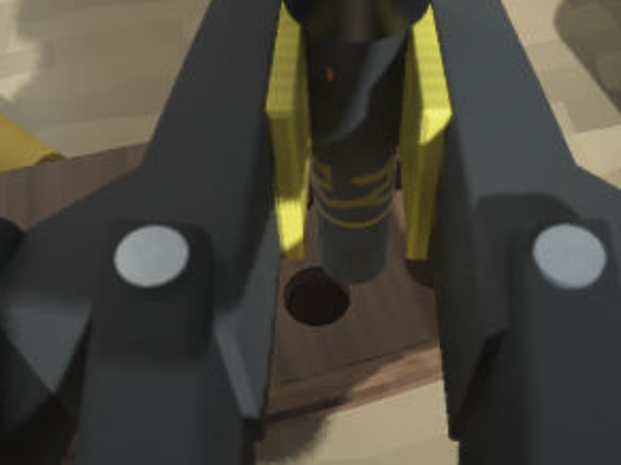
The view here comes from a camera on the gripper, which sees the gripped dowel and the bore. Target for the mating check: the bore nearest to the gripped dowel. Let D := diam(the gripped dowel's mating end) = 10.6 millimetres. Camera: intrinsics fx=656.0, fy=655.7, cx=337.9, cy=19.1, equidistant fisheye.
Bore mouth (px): (316, 295)
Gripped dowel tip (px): (353, 254)
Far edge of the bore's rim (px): (316, 266)
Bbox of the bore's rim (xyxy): [283, 266, 350, 326]
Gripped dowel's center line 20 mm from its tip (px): (354, 183)
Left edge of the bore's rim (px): (282, 296)
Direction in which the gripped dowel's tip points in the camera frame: [0.01, 0.75, 0.66]
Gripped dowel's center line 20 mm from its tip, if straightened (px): (354, 183)
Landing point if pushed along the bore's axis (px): (352, 295)
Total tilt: 0.0 degrees
